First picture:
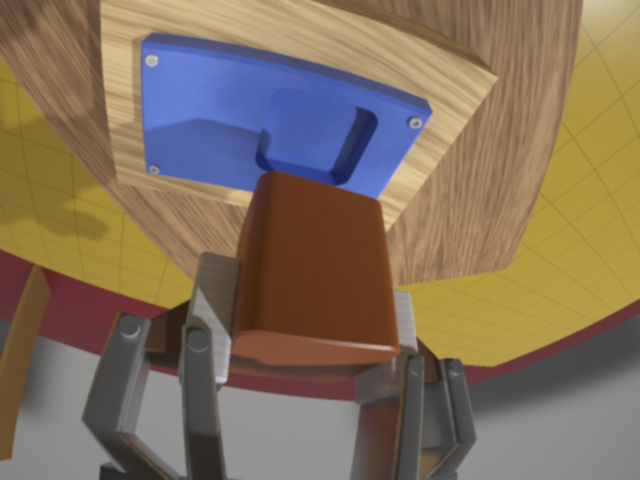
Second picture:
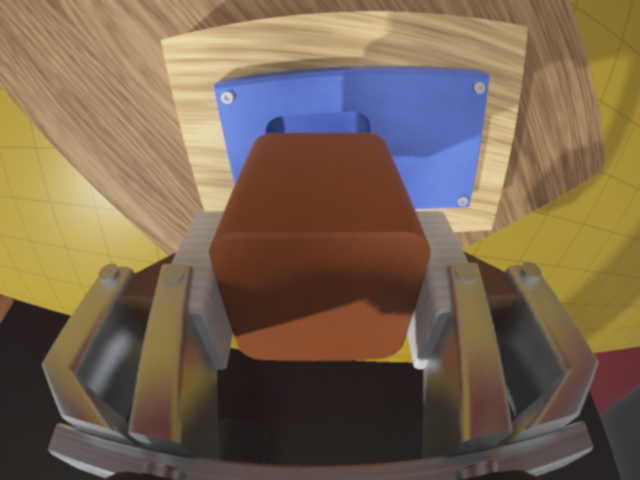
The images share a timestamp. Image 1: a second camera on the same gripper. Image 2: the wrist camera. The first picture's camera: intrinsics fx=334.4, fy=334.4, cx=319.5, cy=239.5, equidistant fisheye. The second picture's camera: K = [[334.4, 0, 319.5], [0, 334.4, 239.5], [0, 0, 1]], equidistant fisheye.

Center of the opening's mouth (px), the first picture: [313, 142]
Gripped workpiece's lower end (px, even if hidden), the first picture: [305, 223]
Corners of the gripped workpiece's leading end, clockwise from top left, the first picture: [264, 167], [385, 201], [335, 263], [239, 241]
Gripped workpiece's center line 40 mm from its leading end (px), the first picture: [302, 341]
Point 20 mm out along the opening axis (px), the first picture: [312, 177]
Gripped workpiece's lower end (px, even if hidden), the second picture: [319, 191]
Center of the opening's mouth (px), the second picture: [320, 161]
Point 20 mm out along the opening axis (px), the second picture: [320, 185]
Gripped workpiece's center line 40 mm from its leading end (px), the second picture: [319, 288]
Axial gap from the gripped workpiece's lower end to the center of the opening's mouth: 35.4 mm
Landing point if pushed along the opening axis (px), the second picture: [319, 146]
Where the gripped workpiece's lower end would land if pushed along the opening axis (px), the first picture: [308, 154]
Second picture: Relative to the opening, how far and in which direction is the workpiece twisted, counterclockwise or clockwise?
It's twisted 4° clockwise.
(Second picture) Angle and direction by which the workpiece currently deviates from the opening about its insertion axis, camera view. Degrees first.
4° clockwise
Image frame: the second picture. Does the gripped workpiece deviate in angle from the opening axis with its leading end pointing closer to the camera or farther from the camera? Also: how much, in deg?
0°
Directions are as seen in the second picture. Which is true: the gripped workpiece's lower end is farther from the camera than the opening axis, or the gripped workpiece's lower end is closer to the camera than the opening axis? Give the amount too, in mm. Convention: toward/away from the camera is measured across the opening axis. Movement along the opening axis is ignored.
Closer, 6.4 mm
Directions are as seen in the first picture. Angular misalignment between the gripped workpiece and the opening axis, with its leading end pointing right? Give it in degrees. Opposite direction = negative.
0
